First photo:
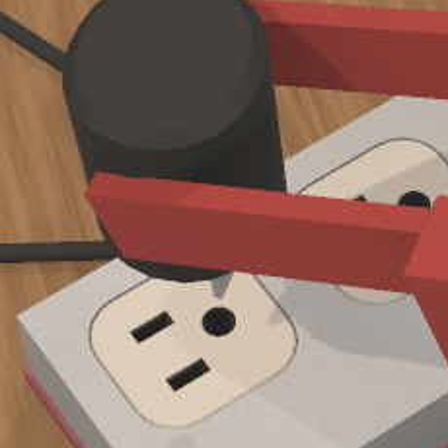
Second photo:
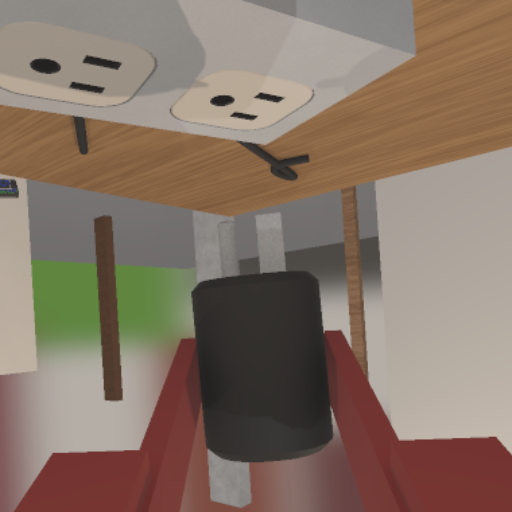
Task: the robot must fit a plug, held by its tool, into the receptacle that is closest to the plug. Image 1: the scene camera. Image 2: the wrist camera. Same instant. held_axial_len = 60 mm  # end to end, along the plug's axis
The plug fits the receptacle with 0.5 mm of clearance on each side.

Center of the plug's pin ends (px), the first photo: (202, 251)
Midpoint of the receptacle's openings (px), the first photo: (192, 337)
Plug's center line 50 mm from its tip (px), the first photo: (171, 89)
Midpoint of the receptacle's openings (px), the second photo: (240, 104)
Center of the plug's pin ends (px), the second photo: (247, 220)
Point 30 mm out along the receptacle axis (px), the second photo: (247, 212)
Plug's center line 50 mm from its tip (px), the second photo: (265, 407)
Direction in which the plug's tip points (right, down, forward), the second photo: [-0.10, -1.00, 0.00]
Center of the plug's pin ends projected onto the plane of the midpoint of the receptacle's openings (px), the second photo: (240, 96)
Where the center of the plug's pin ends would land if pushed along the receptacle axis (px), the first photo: (215, 344)
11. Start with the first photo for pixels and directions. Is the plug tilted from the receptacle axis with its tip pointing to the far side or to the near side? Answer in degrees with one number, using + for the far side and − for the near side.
1
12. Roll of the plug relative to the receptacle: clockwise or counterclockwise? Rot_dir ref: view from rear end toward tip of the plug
Counterclockwise
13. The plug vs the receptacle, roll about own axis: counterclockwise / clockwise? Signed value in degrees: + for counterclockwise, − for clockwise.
34
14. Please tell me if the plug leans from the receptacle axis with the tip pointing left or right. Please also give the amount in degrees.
Right, 2 degrees
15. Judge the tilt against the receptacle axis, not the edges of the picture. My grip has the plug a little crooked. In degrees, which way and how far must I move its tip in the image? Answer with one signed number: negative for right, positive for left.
2°
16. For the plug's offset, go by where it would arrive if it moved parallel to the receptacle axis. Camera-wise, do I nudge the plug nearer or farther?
farther
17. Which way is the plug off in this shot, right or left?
It's off to the right.
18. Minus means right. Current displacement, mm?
-4.0 mm
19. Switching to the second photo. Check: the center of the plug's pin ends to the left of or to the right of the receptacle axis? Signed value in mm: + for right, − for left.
-0.1
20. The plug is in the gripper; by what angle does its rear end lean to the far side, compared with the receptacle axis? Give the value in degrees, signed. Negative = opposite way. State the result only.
1
